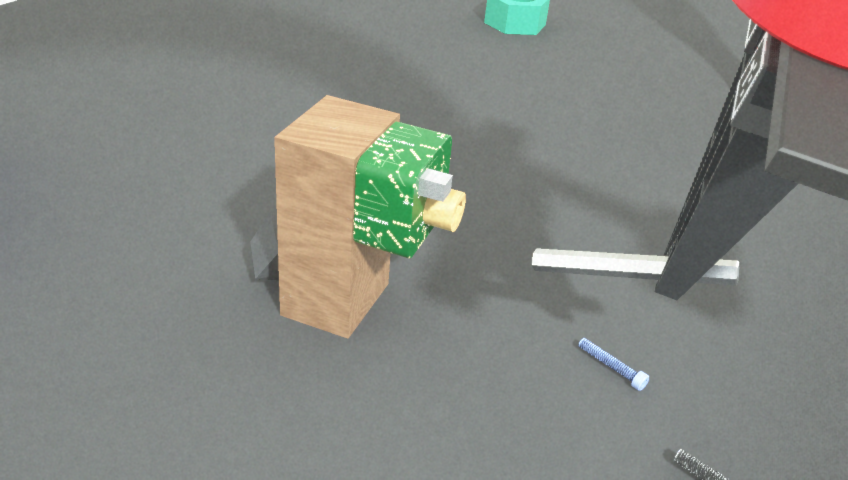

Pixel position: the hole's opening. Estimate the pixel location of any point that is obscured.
(458, 212)
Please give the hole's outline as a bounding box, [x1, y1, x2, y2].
[454, 201, 462, 223]
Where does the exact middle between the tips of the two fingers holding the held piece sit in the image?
(669, 278)
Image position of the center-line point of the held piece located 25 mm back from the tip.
(610, 264)
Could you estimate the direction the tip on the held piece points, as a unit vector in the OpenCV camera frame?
[-0.90, -0.05, 0.44]
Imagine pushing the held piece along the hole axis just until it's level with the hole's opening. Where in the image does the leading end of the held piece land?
(455, 236)
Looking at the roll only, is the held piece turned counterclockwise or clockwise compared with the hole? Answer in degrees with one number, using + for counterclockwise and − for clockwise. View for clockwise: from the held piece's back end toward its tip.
-5
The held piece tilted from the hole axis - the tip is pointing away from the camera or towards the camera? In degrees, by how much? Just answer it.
11° away
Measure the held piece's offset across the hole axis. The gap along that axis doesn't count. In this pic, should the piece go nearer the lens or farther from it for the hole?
Nearer
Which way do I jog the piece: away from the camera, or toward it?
toward
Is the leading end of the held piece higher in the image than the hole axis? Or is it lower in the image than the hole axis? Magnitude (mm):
8.0 mm lower
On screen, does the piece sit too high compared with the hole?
No
